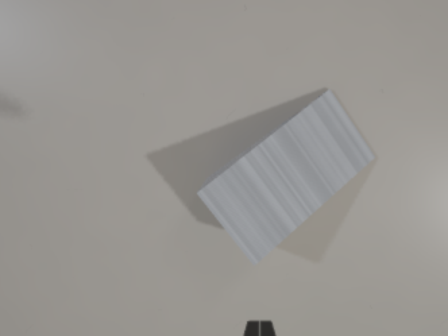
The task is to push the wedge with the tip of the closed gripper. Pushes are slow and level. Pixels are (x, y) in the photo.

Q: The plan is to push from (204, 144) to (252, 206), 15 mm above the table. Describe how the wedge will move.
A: It slides, and turns counterclockwise by about 30° (seen from above).
